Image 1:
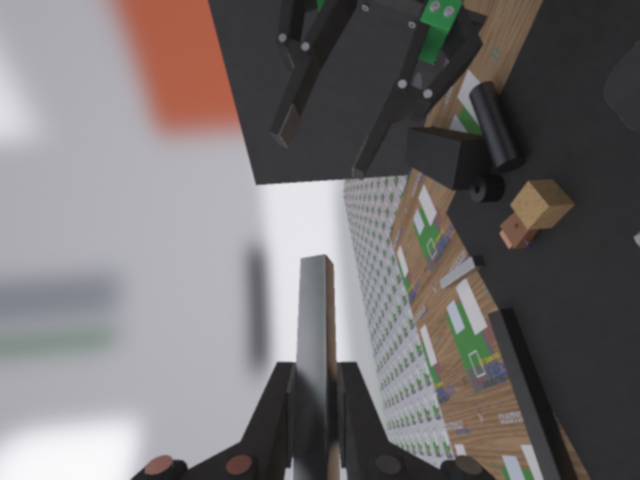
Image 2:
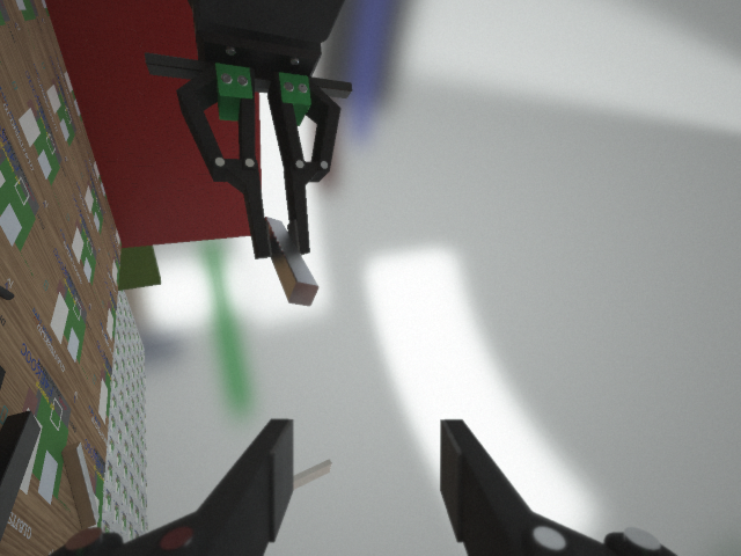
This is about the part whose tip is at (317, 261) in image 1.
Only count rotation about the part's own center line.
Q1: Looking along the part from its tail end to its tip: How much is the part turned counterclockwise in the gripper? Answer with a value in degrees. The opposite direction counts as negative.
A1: 21

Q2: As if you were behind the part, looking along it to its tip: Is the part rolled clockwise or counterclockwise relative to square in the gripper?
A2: Counterclockwise

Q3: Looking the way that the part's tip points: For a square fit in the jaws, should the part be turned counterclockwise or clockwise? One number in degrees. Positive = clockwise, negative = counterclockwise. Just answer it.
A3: 21

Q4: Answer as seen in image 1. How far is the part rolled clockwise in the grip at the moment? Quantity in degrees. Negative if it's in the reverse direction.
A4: -21
